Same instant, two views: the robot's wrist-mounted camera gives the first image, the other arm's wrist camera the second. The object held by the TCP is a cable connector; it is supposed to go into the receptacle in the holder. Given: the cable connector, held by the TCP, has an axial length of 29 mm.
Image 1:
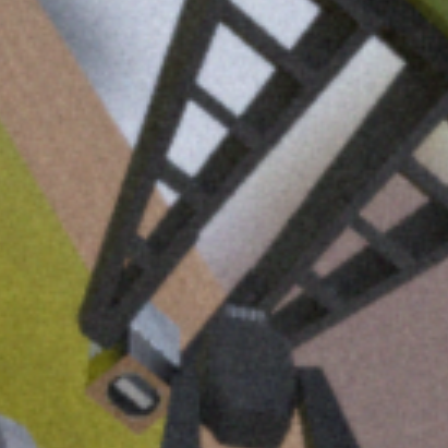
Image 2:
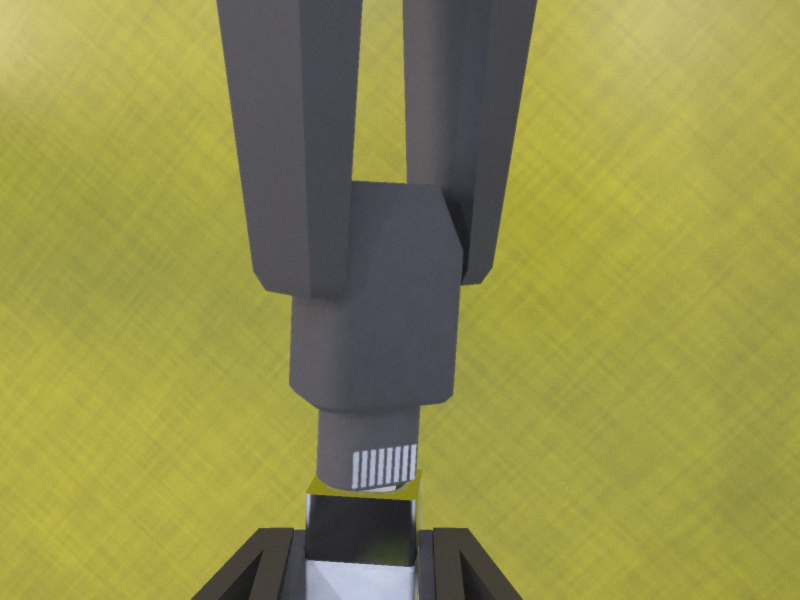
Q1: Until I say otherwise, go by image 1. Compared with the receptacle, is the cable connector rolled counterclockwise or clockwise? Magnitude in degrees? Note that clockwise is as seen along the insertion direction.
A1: counterclockwise, 34 deg
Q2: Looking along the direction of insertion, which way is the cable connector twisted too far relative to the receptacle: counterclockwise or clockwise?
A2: counterclockwise
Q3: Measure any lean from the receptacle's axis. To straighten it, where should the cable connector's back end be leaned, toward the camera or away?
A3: It should be leaned away from the camera.
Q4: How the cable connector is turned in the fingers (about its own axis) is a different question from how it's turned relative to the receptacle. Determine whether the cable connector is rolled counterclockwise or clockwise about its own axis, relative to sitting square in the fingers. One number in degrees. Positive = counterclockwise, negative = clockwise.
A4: -15
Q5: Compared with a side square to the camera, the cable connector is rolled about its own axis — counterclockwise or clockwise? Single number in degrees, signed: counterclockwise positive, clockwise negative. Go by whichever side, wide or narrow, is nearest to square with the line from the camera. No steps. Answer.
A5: -20
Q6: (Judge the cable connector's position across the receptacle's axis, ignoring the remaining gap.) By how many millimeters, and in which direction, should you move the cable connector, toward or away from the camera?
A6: 22.7 mm away from the camera
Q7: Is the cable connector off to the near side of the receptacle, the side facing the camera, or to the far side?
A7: near
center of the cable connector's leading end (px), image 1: [239, 325]
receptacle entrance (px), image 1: [133, 395]
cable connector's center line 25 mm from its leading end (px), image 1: [250, 415]
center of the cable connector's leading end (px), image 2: [366, 474]
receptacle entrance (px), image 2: [366, 480]
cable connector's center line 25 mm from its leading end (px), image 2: [379, 221]
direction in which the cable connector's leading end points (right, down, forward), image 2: [-0.06, 0.99, 0.15]
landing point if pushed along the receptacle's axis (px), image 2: [364, 587]
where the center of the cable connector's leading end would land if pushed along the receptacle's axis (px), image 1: [235, 288]
